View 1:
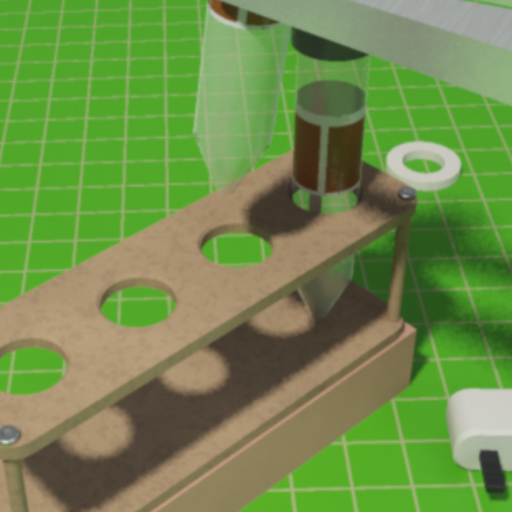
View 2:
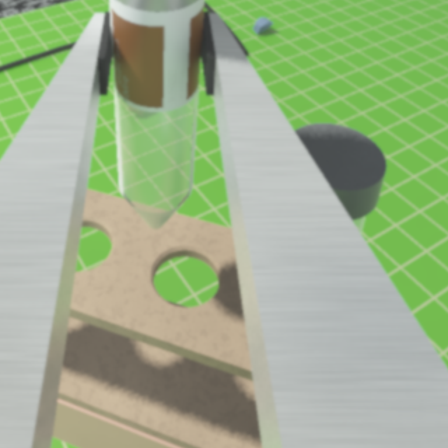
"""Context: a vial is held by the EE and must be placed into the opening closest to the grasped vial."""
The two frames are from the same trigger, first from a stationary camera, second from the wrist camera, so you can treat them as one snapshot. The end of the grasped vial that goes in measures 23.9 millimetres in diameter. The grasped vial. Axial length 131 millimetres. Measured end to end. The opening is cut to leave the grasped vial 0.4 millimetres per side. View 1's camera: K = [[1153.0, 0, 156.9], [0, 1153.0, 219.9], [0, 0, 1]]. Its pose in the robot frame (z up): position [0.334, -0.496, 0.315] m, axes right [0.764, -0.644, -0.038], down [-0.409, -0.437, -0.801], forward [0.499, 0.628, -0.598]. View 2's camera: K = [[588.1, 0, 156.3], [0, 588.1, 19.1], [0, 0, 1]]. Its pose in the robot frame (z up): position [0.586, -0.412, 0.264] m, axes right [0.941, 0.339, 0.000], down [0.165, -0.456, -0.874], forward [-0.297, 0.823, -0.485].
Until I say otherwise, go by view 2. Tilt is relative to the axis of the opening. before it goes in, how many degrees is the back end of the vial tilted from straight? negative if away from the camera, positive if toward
+6.9°
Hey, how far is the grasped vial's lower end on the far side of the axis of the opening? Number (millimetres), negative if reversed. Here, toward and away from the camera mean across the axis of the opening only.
-2.0
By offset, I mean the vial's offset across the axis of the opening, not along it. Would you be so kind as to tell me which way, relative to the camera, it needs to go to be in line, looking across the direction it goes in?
Away from the camera
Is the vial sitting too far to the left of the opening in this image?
Yes
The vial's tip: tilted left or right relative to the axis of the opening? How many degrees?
0.5° left
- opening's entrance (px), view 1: [236, 242]
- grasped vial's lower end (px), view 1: [225, 188]
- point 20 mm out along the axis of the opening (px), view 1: [237, 194]
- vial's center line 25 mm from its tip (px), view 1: [234, 124]
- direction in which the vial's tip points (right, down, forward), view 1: [-0.07, 0.76, 0.64]
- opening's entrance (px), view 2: [186, 275]
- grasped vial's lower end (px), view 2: [155, 221]
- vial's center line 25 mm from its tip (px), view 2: [156, 174]
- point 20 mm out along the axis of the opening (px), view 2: [187, 238]
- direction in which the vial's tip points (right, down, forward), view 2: [0.00, 0.81, 0.59]
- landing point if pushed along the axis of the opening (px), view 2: [155, 278]
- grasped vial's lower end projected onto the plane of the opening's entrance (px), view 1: [225, 262]
